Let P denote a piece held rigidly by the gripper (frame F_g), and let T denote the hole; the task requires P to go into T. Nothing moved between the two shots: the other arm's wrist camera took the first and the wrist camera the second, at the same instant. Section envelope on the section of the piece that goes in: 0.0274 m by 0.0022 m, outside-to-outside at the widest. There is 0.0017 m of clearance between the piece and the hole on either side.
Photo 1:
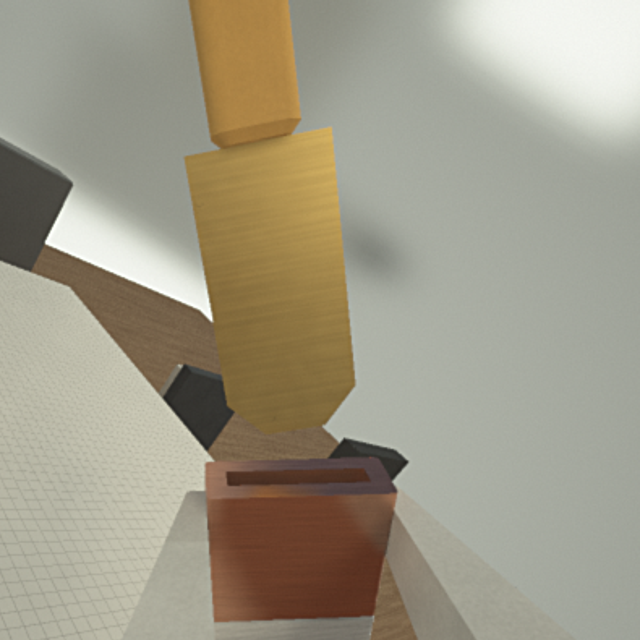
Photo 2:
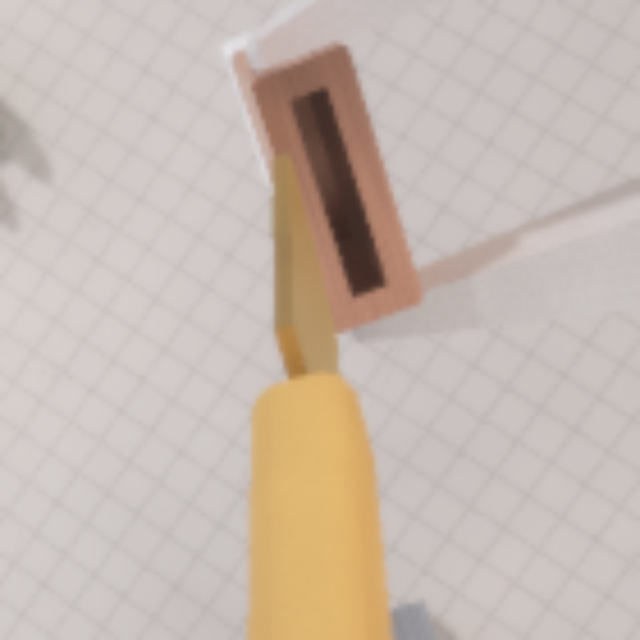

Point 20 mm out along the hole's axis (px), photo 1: (304,392)
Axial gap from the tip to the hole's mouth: 8.2 mm
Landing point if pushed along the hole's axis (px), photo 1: (292,461)
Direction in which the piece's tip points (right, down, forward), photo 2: [0.09, -0.60, 0.79]
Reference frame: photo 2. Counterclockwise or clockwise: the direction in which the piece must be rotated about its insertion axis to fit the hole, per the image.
counterclockwise
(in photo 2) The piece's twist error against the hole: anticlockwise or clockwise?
The twist error is clockwise.
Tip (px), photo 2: (304,222)
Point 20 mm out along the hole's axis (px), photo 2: (362,223)
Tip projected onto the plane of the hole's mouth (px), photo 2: (297,211)
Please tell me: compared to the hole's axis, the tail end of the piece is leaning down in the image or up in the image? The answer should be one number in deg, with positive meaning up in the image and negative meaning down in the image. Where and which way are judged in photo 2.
-12.3
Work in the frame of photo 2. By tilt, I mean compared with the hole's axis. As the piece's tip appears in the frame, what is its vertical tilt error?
Tip tilted up
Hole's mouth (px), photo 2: (340,195)
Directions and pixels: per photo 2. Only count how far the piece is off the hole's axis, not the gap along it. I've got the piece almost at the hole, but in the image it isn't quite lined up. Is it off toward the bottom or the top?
bottom
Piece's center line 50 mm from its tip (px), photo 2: (312,400)
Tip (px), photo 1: (295,429)
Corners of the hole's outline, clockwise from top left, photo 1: (225,471), (364,468), (371,482), (227,486)
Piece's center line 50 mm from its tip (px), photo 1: (262,183)
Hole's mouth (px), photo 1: (297,476)
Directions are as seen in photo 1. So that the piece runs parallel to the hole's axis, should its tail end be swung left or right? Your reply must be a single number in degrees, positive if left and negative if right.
-11.3
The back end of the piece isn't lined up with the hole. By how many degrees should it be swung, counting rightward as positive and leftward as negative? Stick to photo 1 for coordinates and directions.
+11.3°
